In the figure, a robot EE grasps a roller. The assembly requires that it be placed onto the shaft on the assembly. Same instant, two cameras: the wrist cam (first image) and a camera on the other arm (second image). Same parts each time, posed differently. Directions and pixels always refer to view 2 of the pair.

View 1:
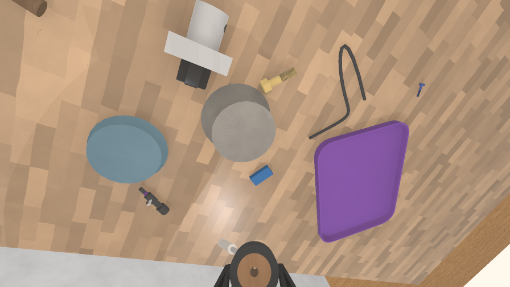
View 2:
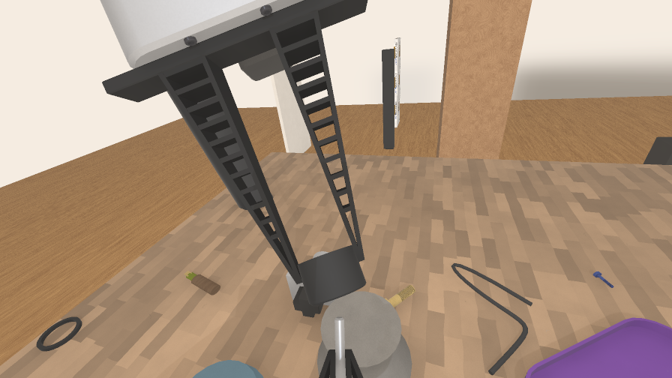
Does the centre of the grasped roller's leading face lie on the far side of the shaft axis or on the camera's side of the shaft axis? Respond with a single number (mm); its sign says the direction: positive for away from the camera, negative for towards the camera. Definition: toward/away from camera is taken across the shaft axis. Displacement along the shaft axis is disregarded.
-1.5
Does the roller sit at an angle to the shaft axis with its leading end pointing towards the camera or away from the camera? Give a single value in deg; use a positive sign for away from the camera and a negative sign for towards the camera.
-2
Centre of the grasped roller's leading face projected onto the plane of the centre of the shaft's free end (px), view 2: [339, 318]
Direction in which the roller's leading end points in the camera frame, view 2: [0.33, 0.91, -0.24]

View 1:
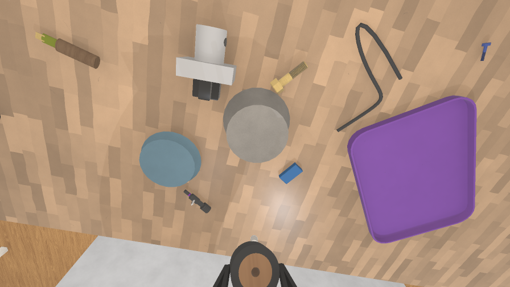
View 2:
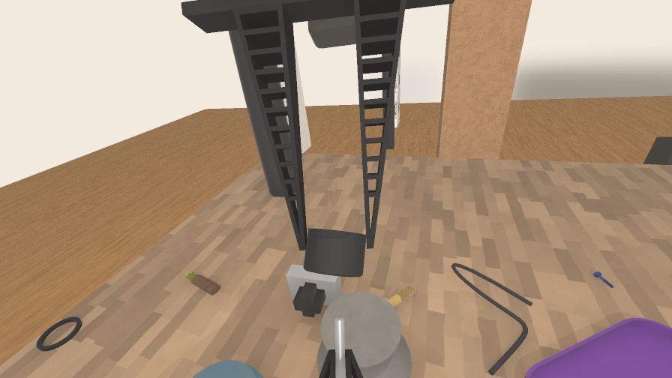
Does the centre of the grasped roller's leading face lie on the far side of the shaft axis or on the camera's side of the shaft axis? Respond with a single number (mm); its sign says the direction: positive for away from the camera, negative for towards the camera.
-2.7
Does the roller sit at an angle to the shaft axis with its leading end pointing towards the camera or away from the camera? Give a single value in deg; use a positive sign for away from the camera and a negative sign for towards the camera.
1
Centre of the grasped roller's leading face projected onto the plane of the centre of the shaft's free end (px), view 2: [333, 319]
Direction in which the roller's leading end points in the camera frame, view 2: [-0.11, 0.97, -0.20]

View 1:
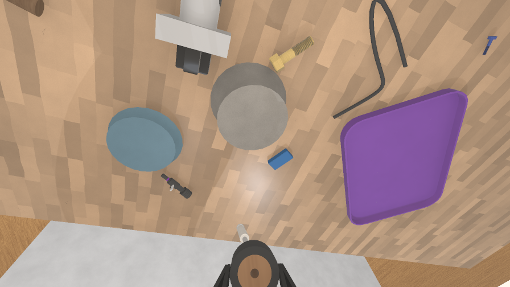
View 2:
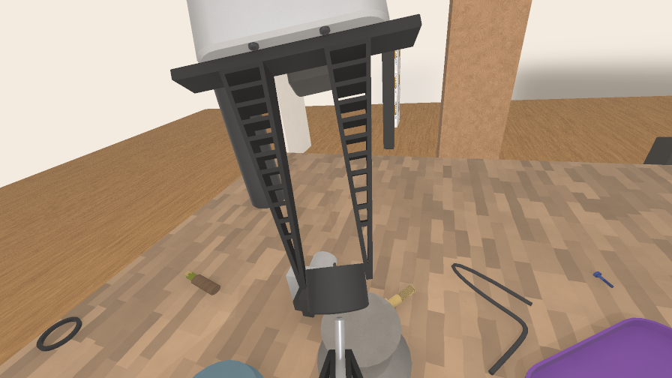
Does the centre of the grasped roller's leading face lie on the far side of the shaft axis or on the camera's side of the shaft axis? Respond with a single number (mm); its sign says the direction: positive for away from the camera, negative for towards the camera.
-1.7
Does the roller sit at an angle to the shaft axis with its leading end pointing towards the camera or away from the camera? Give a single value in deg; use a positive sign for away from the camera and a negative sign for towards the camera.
-3
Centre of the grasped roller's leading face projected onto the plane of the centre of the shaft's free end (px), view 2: [339, 318]
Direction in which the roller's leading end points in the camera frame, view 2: [0.11, 0.95, -0.28]

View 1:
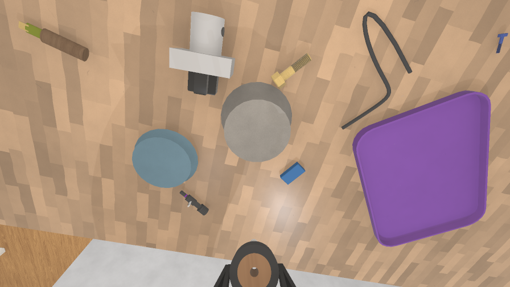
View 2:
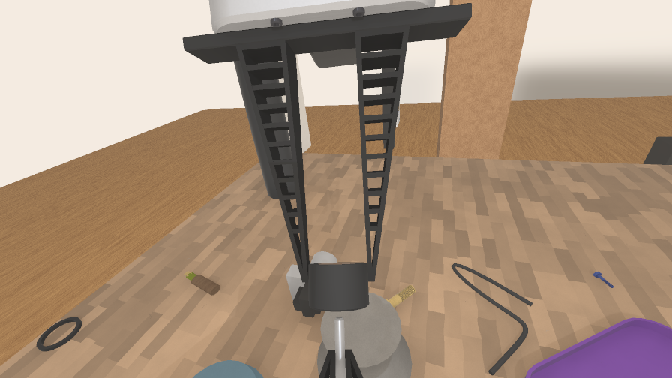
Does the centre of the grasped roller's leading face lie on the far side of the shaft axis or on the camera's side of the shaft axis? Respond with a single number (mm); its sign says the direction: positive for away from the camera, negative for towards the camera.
0.0
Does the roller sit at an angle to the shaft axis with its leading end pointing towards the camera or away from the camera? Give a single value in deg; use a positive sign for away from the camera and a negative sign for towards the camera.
0
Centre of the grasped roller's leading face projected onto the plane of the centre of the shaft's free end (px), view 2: [339, 317]
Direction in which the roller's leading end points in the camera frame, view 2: [0.02, 0.97, -0.22]
